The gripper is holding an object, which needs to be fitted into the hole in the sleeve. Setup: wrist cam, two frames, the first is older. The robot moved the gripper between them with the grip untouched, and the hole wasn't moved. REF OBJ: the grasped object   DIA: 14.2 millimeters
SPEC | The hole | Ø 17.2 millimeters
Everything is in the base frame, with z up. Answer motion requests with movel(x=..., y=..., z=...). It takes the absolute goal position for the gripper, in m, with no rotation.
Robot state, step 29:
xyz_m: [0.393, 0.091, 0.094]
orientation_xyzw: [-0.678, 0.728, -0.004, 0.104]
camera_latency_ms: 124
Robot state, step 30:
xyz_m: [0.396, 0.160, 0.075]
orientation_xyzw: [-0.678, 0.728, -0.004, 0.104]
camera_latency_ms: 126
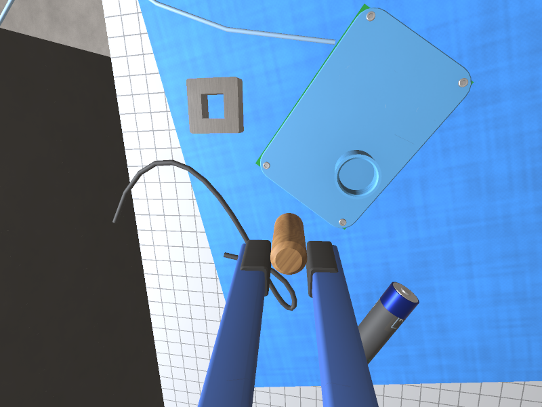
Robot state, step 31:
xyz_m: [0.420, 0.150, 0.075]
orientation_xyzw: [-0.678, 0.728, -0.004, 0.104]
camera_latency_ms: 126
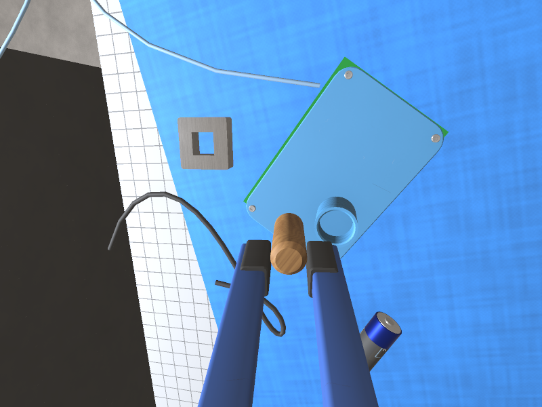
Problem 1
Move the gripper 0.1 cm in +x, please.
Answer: movel(x=0.421, y=0.150, z=0.075)
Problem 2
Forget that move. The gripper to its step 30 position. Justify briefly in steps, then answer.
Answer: Now at [0.420, 0.150, 0.075]
Move by [-0.024, 0.010, 0.000]
x: 0.420 - 0.024 = 0.396
y: 0.150 + 0.010 = 0.160
z: 0.075 + 0.000 = 0.075
Answer: movel(x=0.396, y=0.160, z=0.075)
